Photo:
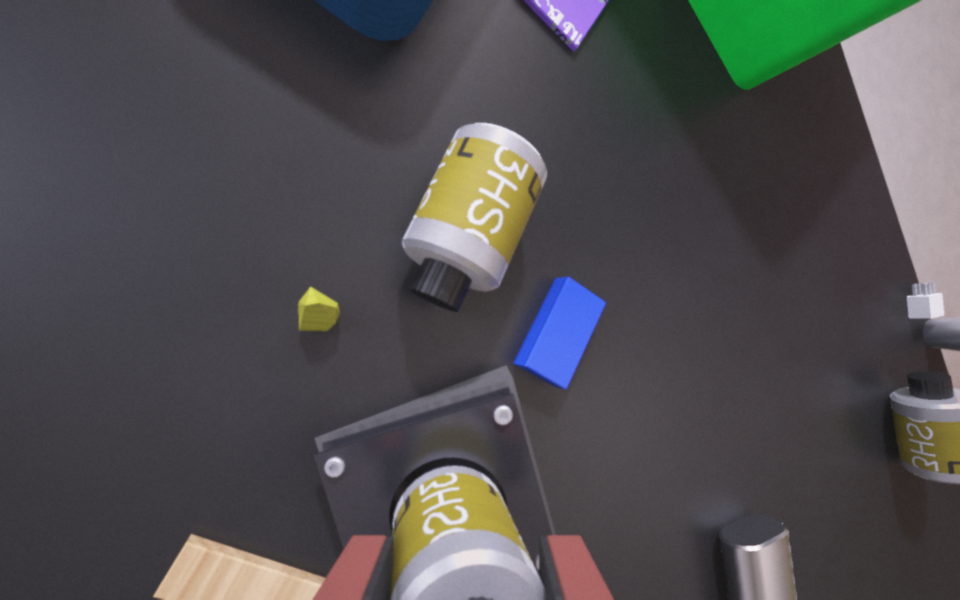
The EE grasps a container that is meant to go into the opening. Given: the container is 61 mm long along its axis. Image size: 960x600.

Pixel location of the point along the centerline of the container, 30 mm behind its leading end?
[461, 579]
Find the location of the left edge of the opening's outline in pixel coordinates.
[388, 521]
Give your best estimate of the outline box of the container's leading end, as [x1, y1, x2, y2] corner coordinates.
[399, 469, 497, 566]
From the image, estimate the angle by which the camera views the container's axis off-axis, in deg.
30 degrees
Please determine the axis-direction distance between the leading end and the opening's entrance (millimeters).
1.6 mm
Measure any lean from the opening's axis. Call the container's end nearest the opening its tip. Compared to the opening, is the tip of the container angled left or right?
Left.
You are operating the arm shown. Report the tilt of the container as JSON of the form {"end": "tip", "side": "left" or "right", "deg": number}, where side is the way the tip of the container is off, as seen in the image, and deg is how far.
{"end": "tip", "side": "left", "deg": 5}
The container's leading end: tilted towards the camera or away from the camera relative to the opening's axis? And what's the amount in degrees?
Away, 1 degree
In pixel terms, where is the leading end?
[449, 518]
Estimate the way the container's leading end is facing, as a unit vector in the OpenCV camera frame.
[-0.18, -0.03, 0.98]
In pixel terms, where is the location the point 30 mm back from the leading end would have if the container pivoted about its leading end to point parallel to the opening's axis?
[452, 582]
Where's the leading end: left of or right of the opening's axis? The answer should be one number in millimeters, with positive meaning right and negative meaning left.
+0.1
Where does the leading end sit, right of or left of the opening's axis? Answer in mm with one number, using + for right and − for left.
+0.1
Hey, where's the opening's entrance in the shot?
[449, 515]
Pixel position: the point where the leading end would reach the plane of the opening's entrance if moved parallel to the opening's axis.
[449, 515]
